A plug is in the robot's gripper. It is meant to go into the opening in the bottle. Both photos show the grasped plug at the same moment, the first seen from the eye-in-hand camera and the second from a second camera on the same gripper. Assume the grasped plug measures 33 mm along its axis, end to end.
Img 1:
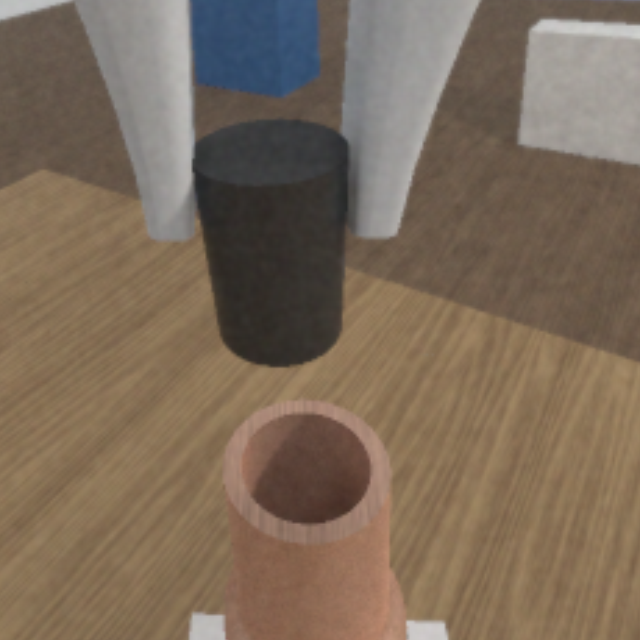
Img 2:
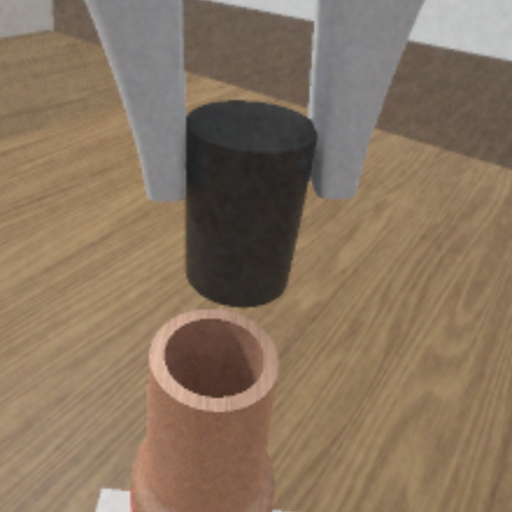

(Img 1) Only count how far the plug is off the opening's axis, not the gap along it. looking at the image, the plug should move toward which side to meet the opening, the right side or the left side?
the right side

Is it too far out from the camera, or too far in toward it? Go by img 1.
Too far out from the camera, 5.0 mm.

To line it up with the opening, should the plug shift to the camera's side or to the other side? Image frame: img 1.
the camera's side
